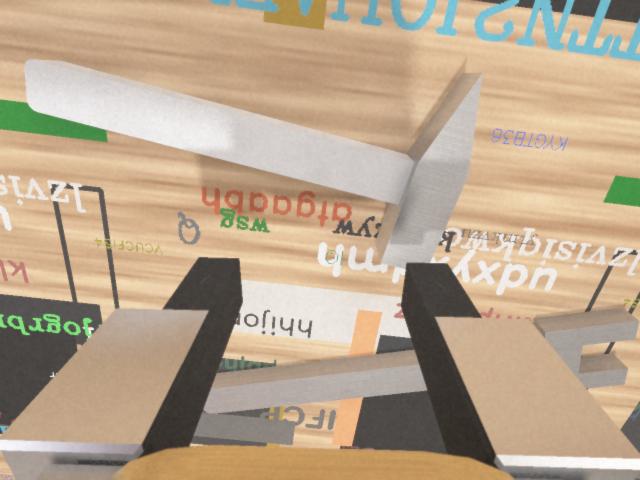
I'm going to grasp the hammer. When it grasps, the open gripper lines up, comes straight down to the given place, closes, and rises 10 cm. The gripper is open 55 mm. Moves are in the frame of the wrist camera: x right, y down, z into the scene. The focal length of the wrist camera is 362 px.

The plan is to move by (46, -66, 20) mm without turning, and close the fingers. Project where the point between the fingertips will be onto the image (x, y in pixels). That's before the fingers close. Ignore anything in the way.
(435, 109)

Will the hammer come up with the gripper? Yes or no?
Yes
